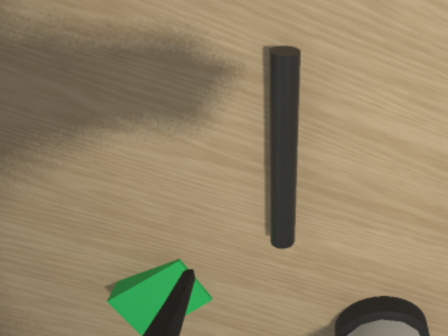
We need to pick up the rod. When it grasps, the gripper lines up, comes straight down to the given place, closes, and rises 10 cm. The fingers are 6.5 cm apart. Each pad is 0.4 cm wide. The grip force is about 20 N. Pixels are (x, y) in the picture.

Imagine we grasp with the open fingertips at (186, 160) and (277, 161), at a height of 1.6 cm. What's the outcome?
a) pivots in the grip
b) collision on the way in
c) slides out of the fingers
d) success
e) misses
b
